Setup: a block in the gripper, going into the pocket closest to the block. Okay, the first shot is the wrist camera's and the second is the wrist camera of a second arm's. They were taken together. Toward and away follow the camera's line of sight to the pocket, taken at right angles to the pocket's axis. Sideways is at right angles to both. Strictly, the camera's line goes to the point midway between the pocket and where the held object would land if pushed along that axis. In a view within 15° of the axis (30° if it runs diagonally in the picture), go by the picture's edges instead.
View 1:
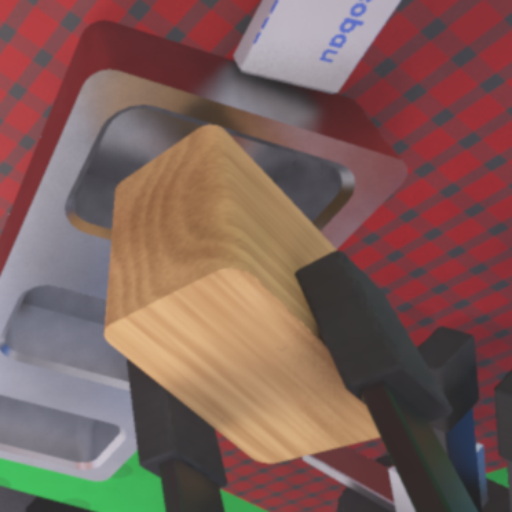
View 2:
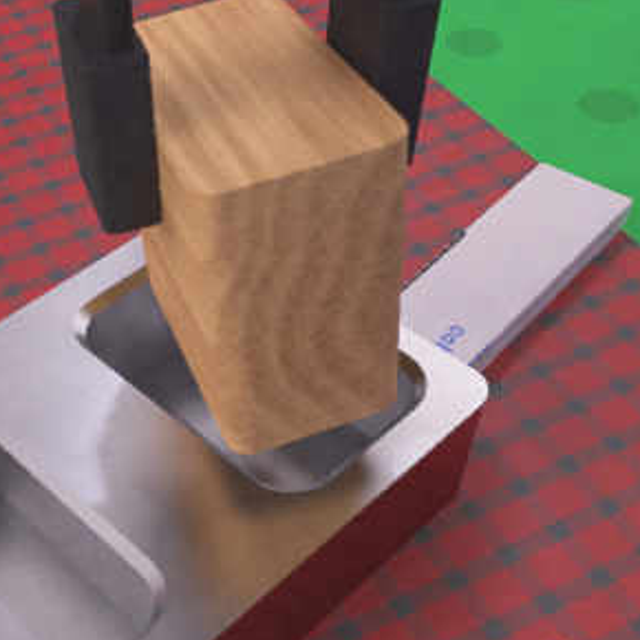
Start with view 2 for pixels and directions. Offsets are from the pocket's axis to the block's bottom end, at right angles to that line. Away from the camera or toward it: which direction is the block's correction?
Away from the camera.

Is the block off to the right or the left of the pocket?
It's off to the right.

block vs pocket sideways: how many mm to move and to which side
3.6 mm, left

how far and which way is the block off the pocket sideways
3.6 mm right

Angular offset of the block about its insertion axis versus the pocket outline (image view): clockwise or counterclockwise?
clockwise

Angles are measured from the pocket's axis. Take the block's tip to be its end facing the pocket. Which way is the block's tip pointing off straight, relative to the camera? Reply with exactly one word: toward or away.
toward

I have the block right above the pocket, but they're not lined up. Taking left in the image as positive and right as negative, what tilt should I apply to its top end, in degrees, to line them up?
-4.7°

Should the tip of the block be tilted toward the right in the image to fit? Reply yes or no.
no

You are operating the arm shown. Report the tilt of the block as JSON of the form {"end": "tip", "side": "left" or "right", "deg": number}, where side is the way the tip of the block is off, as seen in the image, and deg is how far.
{"end": "tip", "side": "right", "deg": 4.7}
